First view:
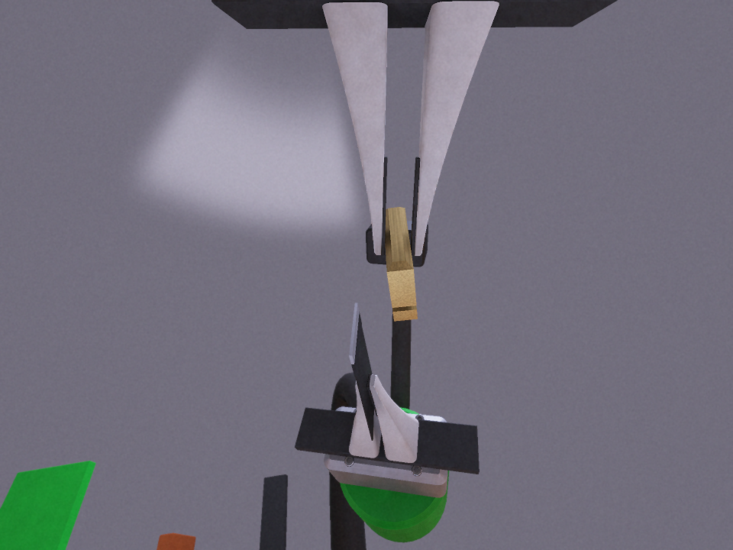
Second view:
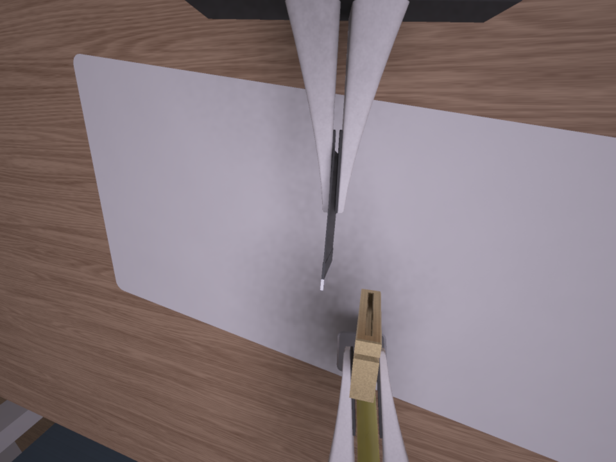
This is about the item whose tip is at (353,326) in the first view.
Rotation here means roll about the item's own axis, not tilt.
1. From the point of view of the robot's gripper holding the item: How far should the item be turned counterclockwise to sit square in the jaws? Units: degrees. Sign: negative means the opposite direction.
8.2
